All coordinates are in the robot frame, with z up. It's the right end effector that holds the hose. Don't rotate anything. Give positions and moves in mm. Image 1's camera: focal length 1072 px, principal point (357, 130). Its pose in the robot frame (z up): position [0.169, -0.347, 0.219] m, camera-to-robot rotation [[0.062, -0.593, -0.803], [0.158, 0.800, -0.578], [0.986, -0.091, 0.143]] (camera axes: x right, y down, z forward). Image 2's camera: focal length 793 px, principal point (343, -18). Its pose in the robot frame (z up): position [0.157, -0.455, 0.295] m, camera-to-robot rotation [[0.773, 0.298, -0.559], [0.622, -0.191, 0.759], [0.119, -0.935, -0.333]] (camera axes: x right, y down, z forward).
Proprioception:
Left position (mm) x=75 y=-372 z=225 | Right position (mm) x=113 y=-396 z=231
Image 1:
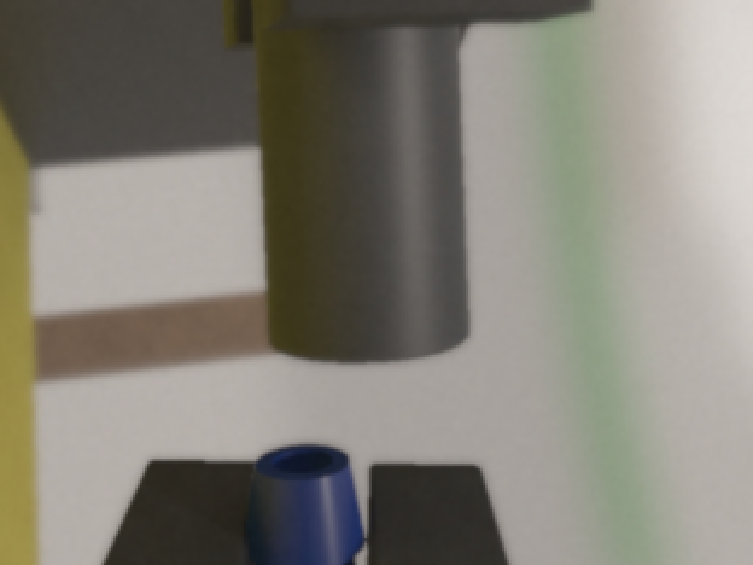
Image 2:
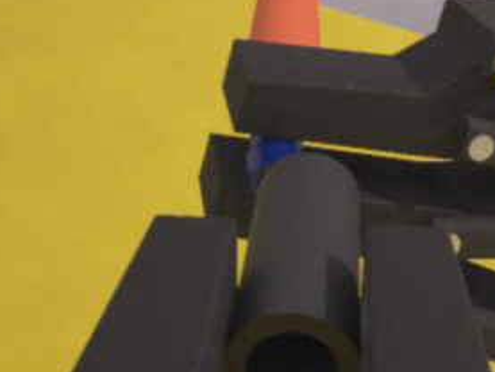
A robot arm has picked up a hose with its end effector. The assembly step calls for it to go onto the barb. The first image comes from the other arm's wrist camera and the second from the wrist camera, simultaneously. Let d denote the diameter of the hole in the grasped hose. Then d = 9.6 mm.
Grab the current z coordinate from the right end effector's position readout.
231 mm

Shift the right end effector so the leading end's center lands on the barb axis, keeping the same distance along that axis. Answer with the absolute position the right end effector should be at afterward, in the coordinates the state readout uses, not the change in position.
x=109 y=-399 z=226
